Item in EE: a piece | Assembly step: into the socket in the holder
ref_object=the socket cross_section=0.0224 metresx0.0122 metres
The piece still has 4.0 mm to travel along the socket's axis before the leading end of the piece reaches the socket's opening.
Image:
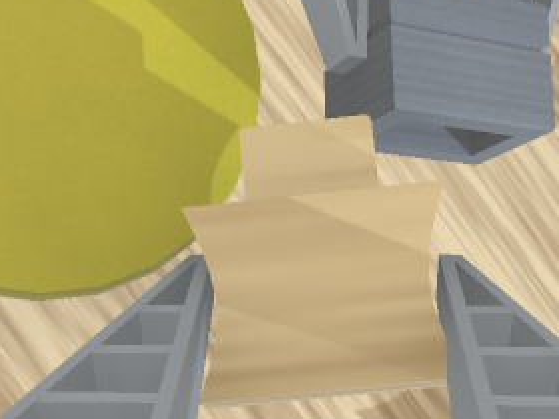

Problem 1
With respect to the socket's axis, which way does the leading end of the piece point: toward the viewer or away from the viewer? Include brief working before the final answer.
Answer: If it were straight, the piece would be seen about 72° from end-on
It's seen about 74° from end-on
Its tail end leans 74 - 72 = 2° away from the viewer, so its leading end points toward the viewer
Answer: toward
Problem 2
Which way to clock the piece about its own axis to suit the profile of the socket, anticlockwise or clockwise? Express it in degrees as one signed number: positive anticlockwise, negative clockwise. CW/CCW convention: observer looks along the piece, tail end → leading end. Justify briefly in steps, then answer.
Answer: Across its leading end, its midline runs from (244, 136) to (365, 123)
Matched to the socket, that would run from (250, 127) to (357, 132)
So it's rolled about 29° anticlockwise
Answer: -29
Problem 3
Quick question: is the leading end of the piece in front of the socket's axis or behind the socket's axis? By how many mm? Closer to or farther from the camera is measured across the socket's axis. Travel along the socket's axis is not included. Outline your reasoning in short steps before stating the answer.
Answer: Leading end at (305, 130), socket at (439, 139)
Gap along the axis ≈ 4.0 mm
Pushed straight in, it lands at (304, 104)
Its miss has a component of 42.7 px toward the viewer
Scale that way ≈ 1.99 px/mm
Offset = 42.7 / 1.99 = 21.5 mm
Answer: in front, 21.5 mm
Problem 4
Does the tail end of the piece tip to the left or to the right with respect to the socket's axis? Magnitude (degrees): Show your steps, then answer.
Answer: Leading end at (305, 130)
30 mm back along its center line: (325, 324)
If it were straight, that would be at (311, 324)
The difference has a component of 13.2 px to the right
At about 6.71 px/mm, that's 13.2 / 6.71 = 2.0 mm
Its tail end leans asin(2.0 / 30) = 4° that way, so its leading end points to the left
Answer: right, 4°
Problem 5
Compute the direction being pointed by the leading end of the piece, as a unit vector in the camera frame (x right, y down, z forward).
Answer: [-0.10, -0.99, 0.12]
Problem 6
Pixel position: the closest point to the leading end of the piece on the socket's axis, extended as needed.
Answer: (440, 162)
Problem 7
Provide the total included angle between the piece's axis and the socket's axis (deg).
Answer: 4°
